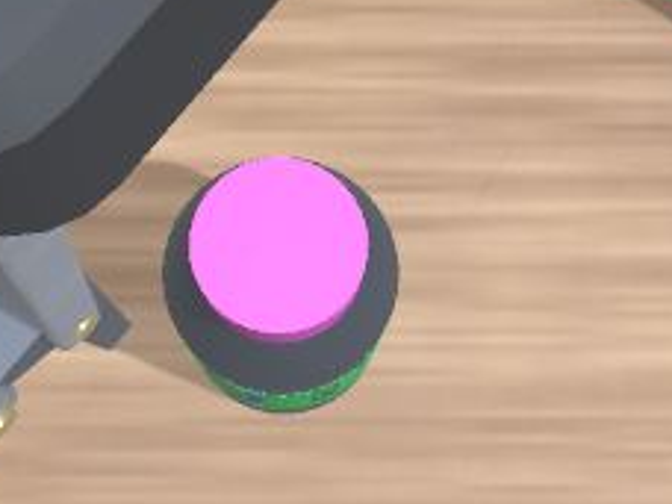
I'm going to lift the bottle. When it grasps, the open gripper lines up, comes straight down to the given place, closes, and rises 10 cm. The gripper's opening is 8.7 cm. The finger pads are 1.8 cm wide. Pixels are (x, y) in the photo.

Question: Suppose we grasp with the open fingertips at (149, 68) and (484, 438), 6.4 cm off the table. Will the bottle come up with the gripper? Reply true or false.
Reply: true
